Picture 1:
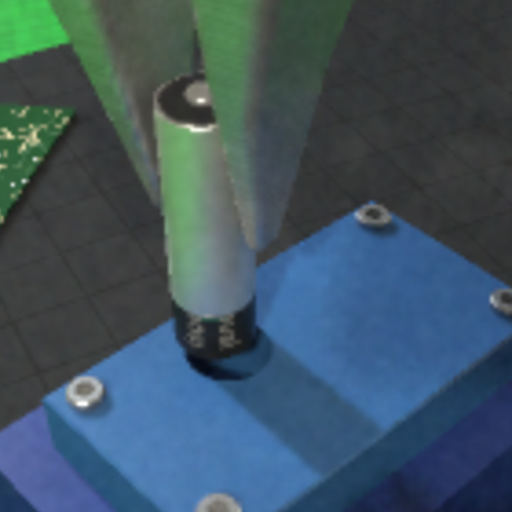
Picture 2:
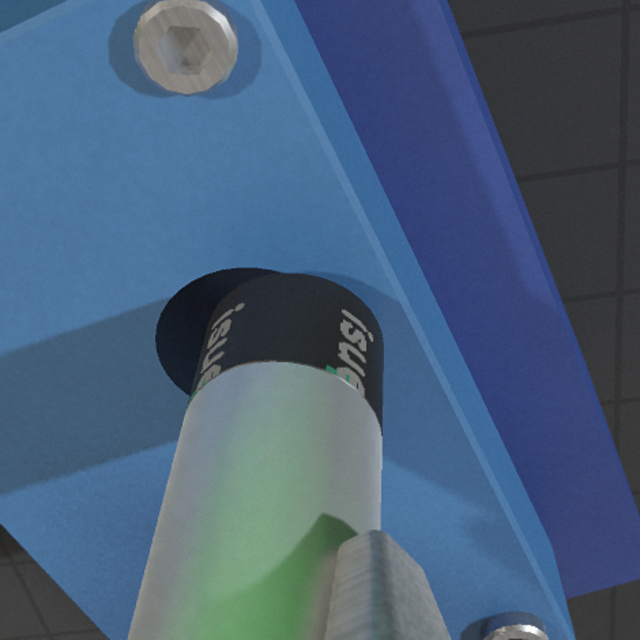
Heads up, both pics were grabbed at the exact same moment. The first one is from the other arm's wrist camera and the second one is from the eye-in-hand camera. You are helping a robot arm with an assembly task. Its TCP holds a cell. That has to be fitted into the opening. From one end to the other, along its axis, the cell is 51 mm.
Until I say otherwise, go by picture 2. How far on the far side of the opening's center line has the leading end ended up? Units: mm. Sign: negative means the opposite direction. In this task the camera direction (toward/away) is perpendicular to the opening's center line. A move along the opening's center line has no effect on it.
-1.4
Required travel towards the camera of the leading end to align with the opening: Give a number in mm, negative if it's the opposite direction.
-1.4
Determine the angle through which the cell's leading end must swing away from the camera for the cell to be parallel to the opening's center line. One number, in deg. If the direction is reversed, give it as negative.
-0.9
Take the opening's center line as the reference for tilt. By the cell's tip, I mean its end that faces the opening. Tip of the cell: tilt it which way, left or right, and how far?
4.8° to the left
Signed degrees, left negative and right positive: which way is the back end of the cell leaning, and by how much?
-4.8°
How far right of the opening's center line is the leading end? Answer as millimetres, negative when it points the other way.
3.7
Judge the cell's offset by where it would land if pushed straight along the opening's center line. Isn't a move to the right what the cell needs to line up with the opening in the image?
No
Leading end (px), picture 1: [215, 330]
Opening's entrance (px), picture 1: [228, 349]
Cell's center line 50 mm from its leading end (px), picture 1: [203, 97]
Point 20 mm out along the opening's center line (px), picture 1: [225, 261]
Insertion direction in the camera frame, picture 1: [0.07, 0.61, 0.79]
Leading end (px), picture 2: [295, 344]
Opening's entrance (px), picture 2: [249, 344]
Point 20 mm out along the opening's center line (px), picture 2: [238, 531]
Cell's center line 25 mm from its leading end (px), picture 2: [260, 594]
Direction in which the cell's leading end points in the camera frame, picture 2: [0.09, -0.58, 0.81]
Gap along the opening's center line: 1.6 mm
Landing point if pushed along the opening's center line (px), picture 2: [295, 332]
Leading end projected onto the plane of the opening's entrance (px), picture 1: [215, 336]
